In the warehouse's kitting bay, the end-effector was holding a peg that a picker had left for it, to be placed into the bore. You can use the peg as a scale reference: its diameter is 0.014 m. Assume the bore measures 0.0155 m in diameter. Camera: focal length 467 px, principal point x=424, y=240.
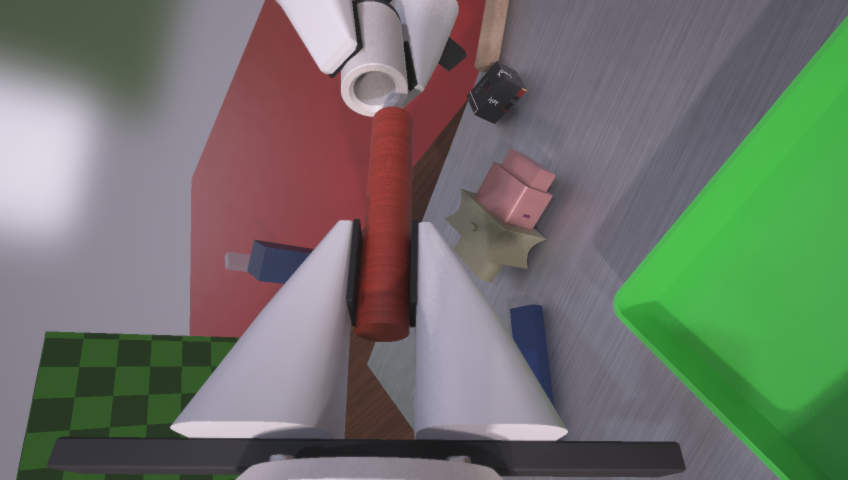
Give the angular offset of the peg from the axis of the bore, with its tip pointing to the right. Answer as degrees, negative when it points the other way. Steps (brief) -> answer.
Tip at x=393, y=122
50 mm back along its center line: x=386, y=246
If it were straight, that would be at x=403, y=245
The difference has a component of 16.4 px to the left
At about 3.47 px/mm, that's 16.4 / 3.47 = 4.7 mm
Its rear end leans asin(4.7 / 50) = 5° that way, so its tip points to the right
Answer: 5
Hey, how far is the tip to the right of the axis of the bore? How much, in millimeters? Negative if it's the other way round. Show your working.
Tip at x=393, y=122, bore at x=374, y=92
Gap along the axis ≈ 15.6 mm
Pushed straight in, it lands at x=390, y=91
Its miss has a component of 15.7 px to the right
Scale that way ≈ 2.77 px/mm
Offset = 15.7 / 2.77 = 5.7 mm
Answer: 5.7
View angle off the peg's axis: 44°
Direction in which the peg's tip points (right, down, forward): [0.00, -0.85, 0.53]
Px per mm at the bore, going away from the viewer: 2.2
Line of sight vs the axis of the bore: 41°
